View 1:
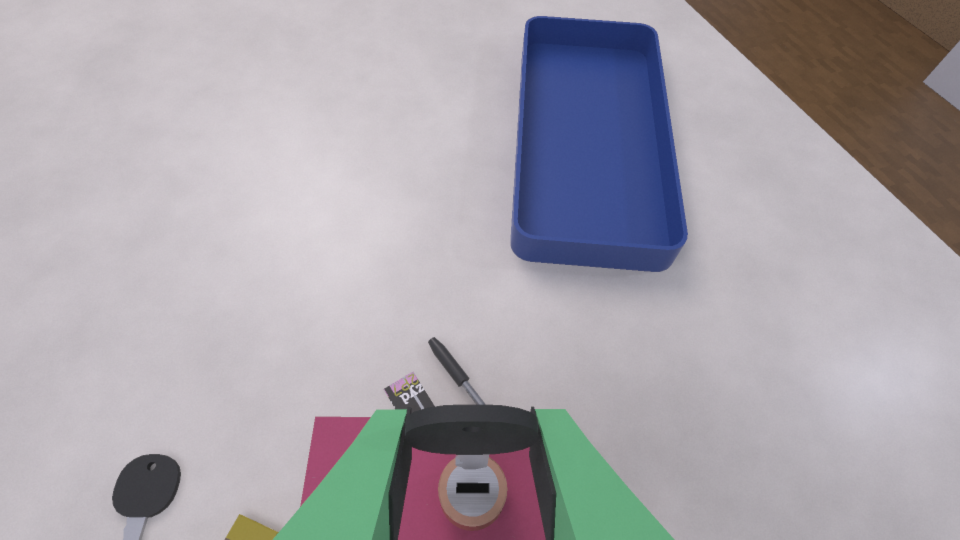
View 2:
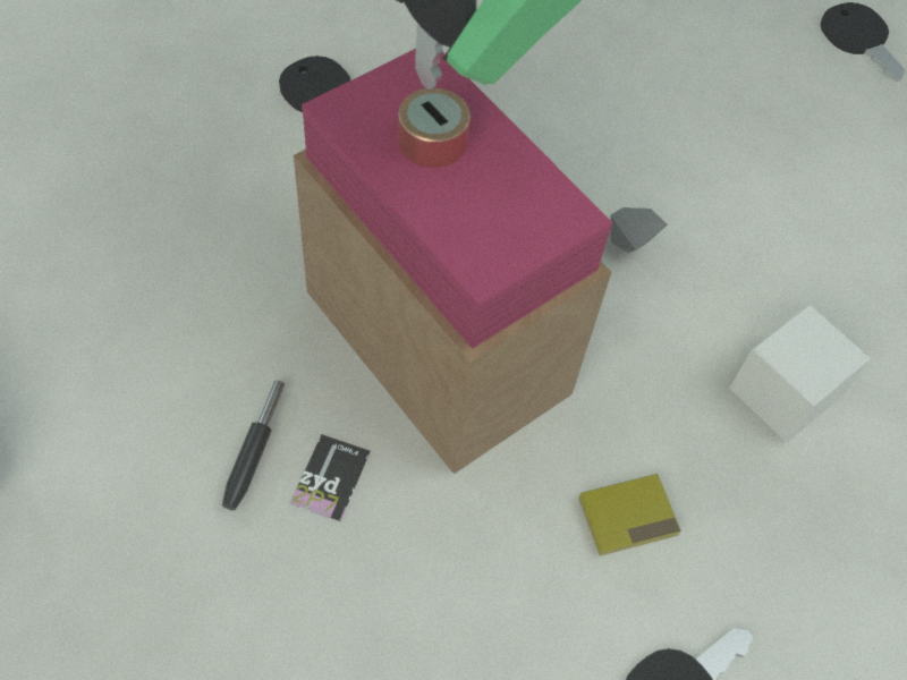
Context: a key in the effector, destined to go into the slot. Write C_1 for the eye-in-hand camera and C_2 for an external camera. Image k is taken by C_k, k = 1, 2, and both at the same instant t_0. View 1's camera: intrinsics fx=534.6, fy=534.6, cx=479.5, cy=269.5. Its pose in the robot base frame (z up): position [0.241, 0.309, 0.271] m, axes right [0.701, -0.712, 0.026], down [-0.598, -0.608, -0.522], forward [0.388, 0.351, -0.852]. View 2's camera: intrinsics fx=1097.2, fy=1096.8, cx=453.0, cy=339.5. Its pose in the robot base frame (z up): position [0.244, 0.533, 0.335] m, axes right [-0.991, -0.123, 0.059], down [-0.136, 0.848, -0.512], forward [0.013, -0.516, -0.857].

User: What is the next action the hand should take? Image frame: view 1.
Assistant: Move the key 0.001 m right and 0.003 m toward the bottom of the picture. Then guide it straight in.
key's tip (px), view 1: x=469, y=464
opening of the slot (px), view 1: x=472, y=488
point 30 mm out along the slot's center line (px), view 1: x=474, y=465
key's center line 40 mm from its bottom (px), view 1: x=472, y=422
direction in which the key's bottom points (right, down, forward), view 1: [-0.03, 0.52, 0.85]
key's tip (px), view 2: x=428, y=85
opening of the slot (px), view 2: x=434, y=113
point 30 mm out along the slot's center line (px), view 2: x=439, y=30
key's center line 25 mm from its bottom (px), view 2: x=432, y=11
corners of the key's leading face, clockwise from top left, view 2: x=421, y=83, x=428, y=80, x=435, y=86, x=428, y=90
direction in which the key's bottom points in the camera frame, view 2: [-0.06, 0.51, 0.86]
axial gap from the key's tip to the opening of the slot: 0.014 m
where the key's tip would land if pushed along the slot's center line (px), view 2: x=426, y=121
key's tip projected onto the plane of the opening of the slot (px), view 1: x=469, y=475
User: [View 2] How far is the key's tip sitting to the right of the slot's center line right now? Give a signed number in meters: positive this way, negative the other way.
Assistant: -0.002
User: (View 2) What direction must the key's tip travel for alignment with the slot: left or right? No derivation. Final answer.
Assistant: right
